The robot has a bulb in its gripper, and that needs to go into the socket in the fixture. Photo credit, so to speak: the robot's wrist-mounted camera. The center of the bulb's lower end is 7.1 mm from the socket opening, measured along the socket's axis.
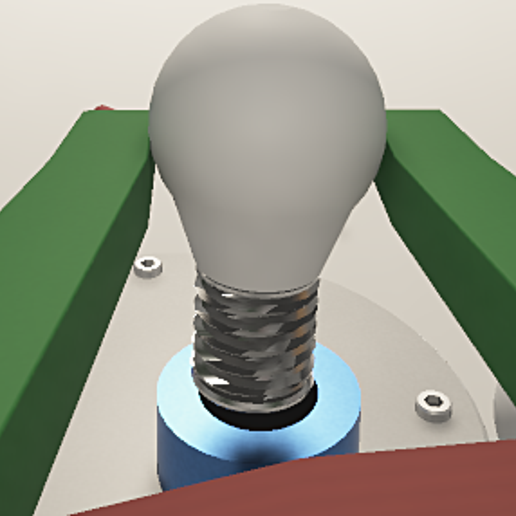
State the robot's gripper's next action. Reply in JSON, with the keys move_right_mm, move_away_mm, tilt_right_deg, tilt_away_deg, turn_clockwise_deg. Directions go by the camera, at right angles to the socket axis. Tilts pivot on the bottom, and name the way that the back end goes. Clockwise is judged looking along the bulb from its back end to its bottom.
{"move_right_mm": 1.0, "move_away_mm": 7.1, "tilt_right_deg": -2, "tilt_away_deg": -4, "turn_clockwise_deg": 0}
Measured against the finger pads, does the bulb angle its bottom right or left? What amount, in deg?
left, 3°
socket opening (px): (258, 389)
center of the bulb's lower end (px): (251, 377)
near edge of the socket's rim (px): (258, 431)
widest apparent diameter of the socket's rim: 120 px
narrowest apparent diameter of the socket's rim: 79 px
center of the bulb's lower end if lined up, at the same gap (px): (259, 345)
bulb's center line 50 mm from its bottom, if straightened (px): (256, 21)
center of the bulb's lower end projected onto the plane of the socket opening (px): (250, 423)
